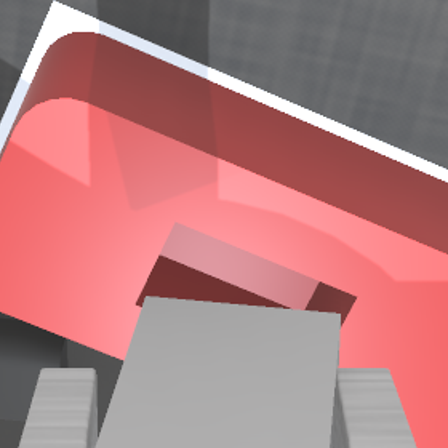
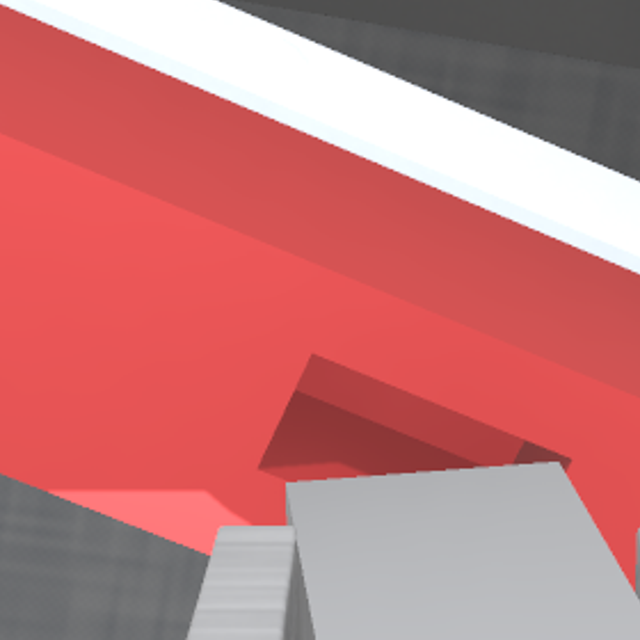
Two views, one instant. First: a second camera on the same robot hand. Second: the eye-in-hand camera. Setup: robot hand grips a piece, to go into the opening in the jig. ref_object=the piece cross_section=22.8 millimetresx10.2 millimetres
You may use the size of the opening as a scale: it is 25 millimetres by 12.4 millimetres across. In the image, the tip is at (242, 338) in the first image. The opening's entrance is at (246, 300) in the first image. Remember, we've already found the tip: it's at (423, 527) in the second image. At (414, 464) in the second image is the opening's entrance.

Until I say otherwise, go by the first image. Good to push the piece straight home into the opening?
No. Swing the piece's rear end 10° right and 6° to the near side, pivoting on its tip. Twist it 24° clockwise, as seen from its rear end. Move the piece 0.8 mm right. Then guide it straight in.
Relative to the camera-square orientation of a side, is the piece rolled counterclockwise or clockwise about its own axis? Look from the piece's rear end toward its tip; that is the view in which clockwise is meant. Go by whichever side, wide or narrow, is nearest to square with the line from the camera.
counterclockwise
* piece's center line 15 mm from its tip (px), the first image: (224, 425)
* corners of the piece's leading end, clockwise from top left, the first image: (151, 297), (336, 314), (333, 378), (152, 360)
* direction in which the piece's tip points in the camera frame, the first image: [0.16, -0.38, 0.91]
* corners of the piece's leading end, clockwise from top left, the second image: (291, 485), (551, 465), (550, 567), (294, 590)
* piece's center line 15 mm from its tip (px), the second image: (454, 614)
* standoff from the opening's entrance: 9.5 mm
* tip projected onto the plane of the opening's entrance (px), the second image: (424, 467)
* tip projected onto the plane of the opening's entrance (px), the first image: (239, 298)
